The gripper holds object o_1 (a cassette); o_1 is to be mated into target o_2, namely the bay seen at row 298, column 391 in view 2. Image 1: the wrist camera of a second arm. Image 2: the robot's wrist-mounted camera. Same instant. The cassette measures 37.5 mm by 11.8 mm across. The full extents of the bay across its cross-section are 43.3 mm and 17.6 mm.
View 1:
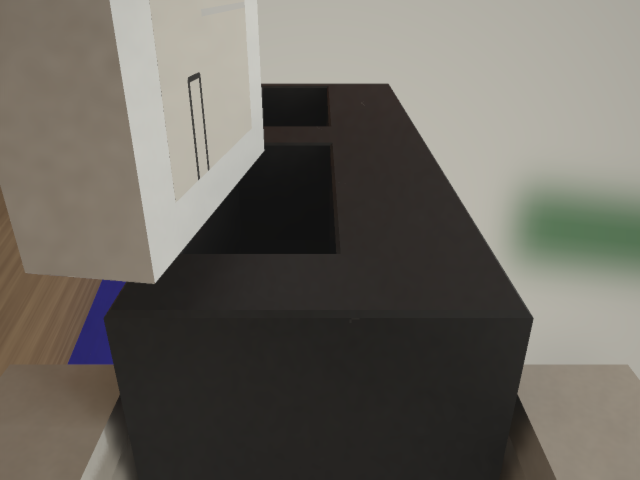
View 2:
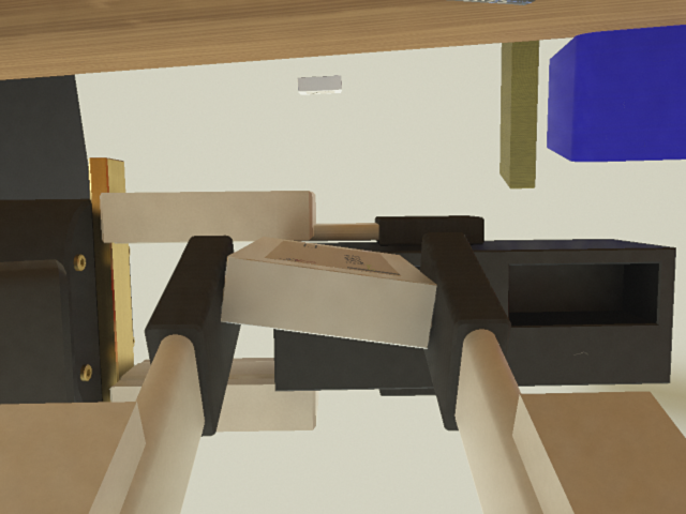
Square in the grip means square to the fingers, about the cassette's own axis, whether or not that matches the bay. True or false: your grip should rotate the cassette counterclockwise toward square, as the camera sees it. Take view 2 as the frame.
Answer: True
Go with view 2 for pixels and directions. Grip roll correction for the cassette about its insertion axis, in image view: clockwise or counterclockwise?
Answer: counterclockwise
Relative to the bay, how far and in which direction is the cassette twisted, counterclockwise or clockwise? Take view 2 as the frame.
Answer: It's twisted 9° clockwise.
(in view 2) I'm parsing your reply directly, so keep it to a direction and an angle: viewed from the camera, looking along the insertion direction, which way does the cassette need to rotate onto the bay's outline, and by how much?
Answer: counterclockwise 9°
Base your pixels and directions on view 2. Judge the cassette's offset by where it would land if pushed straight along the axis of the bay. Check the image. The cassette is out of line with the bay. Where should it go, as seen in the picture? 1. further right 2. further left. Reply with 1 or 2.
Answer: 1
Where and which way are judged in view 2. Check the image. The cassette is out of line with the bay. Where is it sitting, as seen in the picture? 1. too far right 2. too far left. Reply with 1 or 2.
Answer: 2
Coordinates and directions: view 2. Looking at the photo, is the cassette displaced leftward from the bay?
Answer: Yes
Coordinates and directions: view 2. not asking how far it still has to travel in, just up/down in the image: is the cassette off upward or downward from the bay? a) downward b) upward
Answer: b
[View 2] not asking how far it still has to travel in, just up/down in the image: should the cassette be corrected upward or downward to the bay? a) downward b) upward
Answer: a
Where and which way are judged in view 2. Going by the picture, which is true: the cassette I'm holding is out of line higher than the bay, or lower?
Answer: higher
